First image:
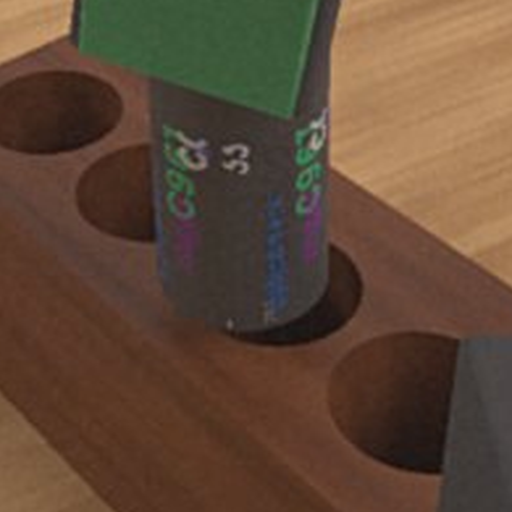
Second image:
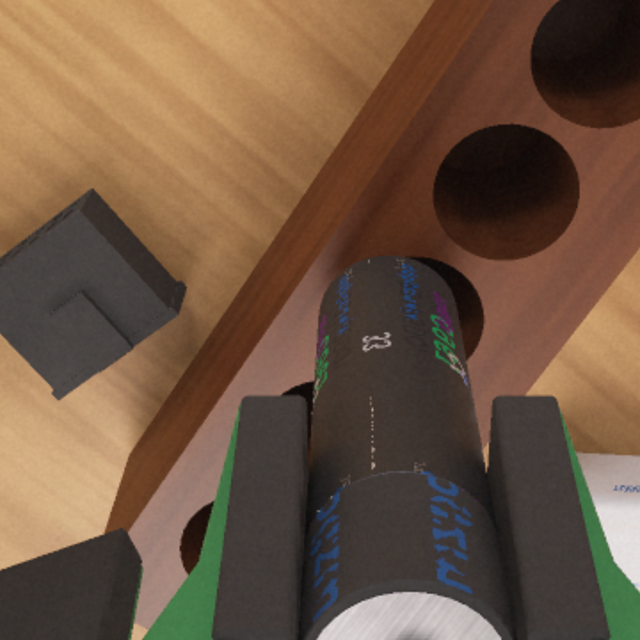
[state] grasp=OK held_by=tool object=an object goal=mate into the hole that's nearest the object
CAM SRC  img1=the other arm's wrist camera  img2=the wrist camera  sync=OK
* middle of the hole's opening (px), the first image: (275, 285)
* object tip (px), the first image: (242, 273)
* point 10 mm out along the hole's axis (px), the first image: (275, 223)
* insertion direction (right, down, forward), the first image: [0.06, 0.87, 0.49]
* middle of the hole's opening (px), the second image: (413, 321)
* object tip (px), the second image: (388, 317)
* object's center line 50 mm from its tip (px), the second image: (400, 534)
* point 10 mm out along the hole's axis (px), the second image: (416, 353)
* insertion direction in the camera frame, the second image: [0.00, -0.30, 0.95]
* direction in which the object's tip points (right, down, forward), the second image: [0.00, -0.30, 0.95]
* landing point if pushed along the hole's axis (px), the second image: (387, 303)
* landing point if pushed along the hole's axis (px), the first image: (243, 301)
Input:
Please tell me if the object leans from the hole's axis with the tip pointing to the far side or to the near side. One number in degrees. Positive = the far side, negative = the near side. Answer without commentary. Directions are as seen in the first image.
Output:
0.0
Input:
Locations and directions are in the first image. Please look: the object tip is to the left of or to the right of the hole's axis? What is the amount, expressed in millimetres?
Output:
left, 4.1 mm
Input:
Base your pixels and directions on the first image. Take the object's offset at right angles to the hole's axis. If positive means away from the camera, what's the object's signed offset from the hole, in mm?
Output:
-3.0 mm
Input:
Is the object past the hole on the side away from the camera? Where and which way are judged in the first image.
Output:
No
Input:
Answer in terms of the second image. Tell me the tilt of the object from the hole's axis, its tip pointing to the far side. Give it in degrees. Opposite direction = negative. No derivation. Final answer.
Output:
0.0
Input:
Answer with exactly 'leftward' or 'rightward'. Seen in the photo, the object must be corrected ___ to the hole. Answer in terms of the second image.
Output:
rightward
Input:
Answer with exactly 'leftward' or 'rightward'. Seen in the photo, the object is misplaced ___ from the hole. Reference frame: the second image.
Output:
leftward
